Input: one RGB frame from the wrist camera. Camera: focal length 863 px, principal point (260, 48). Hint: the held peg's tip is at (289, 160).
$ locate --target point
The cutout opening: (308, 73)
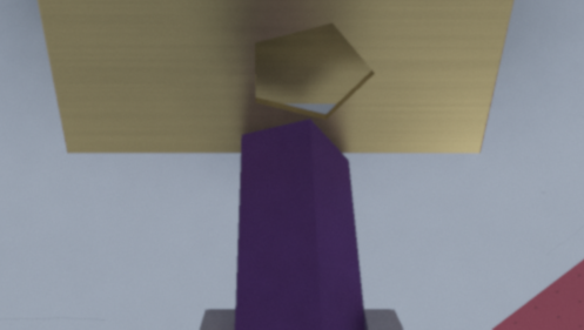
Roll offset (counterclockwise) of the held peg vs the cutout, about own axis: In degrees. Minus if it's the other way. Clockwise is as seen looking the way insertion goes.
0

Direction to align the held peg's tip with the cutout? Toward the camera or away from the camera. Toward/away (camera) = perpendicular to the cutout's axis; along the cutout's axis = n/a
Toward

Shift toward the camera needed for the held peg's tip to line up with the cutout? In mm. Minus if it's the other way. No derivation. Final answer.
25

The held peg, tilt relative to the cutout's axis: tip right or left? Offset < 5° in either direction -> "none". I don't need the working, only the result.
none

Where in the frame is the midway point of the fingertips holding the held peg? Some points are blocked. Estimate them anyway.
(299, 320)

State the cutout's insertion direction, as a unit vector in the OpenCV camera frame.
[0.00, -0.62, 0.79]

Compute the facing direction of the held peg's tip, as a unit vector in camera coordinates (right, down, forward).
[0.01, -0.62, 0.79]

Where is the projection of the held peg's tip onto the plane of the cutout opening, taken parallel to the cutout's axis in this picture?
(289, 159)
